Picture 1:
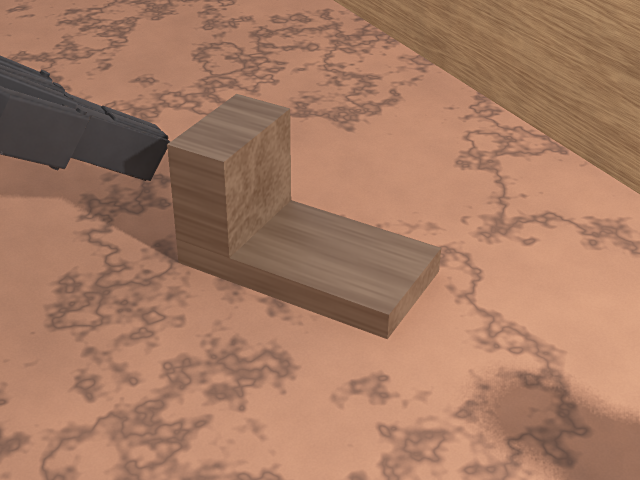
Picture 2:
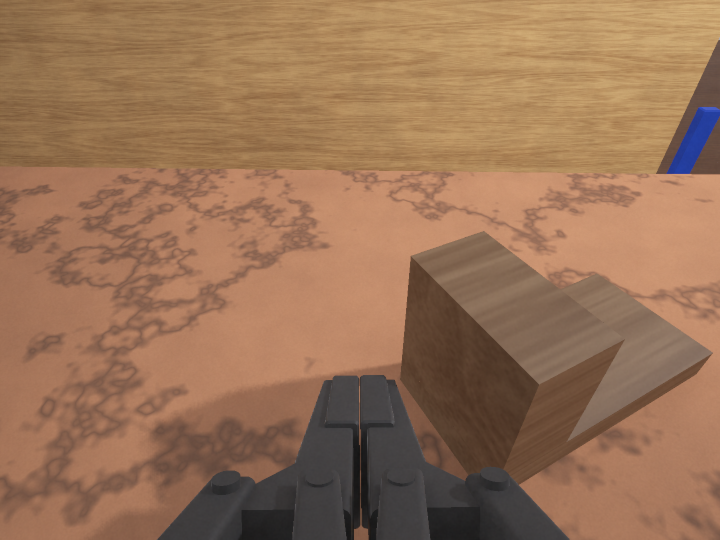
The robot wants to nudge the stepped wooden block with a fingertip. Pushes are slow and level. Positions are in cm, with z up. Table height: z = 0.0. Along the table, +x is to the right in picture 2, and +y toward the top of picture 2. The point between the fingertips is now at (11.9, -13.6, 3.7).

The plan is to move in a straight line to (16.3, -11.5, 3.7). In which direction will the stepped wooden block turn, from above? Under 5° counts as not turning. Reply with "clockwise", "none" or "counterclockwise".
none

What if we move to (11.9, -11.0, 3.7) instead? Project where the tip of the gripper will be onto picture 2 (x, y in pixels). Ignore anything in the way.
(359, 348)

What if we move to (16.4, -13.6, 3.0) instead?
(508, 429)

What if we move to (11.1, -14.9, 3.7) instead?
(328, 461)
